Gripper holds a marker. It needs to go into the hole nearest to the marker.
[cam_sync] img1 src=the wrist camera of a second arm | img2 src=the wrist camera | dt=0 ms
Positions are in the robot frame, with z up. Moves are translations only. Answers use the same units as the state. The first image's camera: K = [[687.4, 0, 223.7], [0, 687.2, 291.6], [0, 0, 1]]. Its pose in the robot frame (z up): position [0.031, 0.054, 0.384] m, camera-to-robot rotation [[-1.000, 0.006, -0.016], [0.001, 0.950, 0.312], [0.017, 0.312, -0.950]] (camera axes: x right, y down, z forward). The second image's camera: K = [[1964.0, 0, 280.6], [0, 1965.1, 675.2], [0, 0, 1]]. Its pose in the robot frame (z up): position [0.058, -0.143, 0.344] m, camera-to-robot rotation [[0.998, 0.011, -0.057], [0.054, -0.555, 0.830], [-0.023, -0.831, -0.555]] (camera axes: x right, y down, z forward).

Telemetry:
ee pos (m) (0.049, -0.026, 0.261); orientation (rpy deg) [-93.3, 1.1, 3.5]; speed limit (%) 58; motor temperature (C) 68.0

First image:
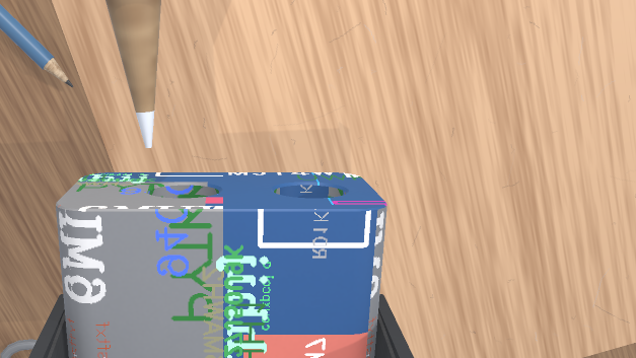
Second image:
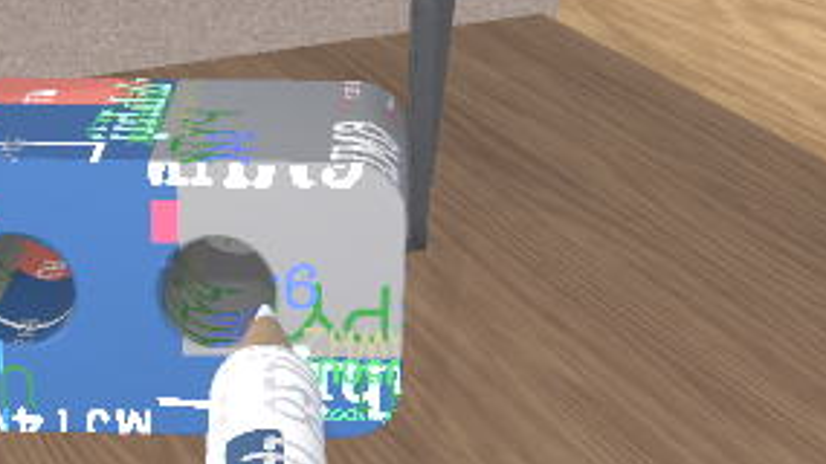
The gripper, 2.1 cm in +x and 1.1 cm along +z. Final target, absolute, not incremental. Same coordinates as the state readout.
(0.070, -0.026, 0.272)
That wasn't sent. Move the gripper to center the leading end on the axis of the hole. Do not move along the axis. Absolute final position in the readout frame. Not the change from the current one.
(0.043, -0.026, 0.260)
